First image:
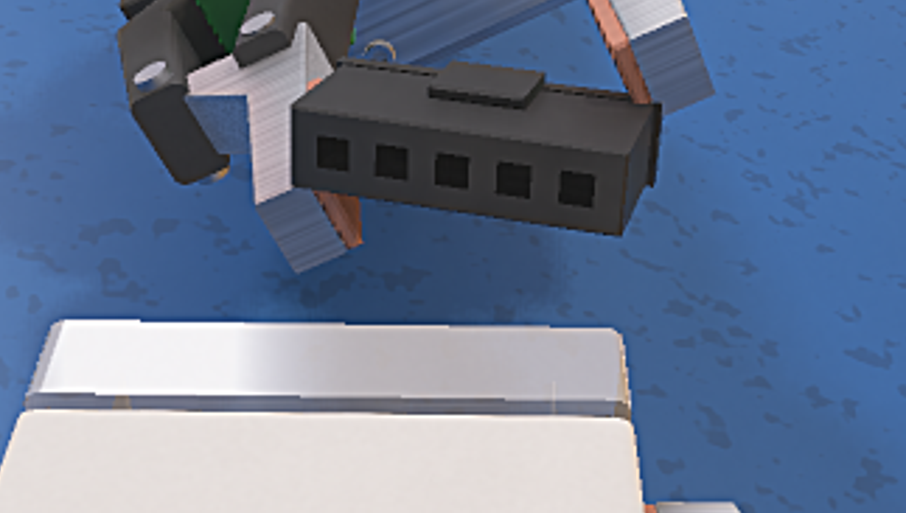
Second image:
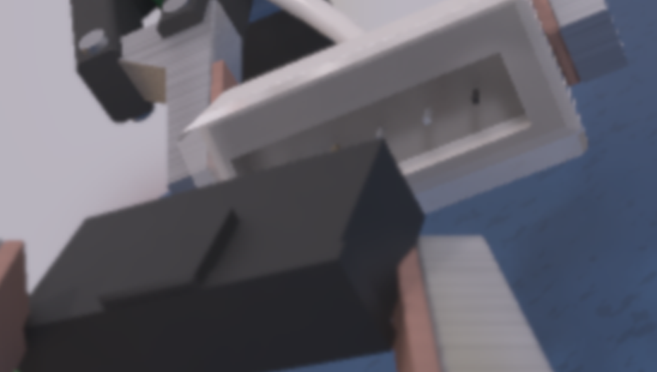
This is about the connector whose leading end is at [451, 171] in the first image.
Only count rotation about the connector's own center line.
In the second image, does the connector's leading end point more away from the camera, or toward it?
Away

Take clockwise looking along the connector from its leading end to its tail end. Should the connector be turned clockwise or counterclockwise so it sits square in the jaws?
Counterclockwise
